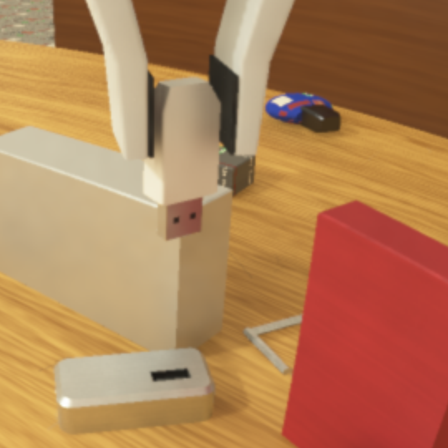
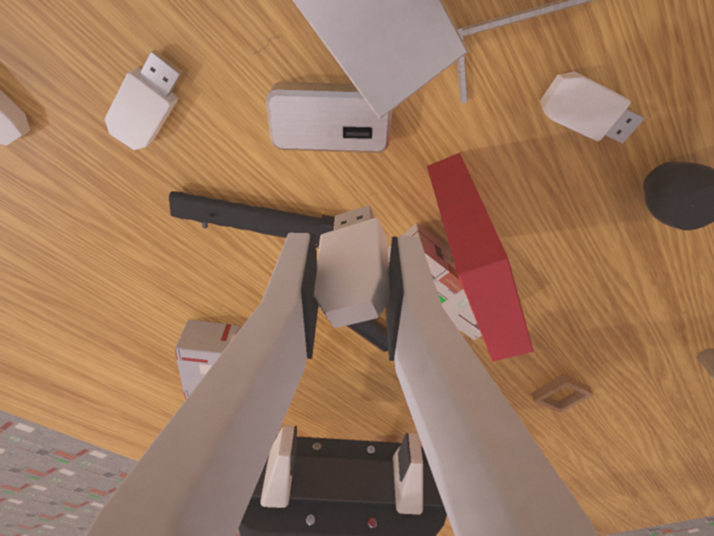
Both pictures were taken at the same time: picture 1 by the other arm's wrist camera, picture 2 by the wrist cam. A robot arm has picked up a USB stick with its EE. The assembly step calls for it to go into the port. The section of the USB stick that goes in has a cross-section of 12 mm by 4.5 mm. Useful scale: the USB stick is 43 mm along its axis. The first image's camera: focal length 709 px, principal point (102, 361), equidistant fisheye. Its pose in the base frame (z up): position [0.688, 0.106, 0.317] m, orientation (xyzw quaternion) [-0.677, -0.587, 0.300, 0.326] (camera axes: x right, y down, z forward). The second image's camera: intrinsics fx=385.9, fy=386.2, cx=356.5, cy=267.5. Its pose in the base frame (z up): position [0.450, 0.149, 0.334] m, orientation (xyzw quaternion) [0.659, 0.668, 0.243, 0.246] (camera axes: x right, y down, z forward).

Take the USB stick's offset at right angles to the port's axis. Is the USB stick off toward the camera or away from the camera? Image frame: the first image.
toward the camera
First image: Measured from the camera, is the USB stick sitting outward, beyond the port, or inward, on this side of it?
Inward
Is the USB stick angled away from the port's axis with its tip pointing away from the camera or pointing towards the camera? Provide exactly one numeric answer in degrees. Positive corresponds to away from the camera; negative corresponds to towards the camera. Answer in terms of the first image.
0
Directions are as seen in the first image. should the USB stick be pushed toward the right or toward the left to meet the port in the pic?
toward the left
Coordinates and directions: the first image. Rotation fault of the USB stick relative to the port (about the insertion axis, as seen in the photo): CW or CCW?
CCW
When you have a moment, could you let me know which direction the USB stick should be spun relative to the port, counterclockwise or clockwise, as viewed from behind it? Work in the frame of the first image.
Clockwise
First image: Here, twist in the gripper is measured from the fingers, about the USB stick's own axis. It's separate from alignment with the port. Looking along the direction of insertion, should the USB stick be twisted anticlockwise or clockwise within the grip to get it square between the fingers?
clockwise
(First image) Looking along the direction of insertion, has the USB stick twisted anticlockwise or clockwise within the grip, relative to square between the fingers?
anticlockwise
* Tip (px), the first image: (179, 233)
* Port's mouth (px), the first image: (170, 375)
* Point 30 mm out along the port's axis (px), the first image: (173, 297)
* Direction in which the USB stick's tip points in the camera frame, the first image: [0.02, 0.79, 0.61]
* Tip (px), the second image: (354, 215)
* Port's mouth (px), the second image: (357, 132)
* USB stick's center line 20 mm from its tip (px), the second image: (353, 254)
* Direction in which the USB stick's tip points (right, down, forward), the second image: [0.01, -0.65, 0.76]
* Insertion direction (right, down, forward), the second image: [0.01, -0.65, 0.76]
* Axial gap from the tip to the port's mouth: 55 mm
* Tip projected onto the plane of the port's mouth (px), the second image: (356, 146)
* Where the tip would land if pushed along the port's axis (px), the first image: (172, 386)
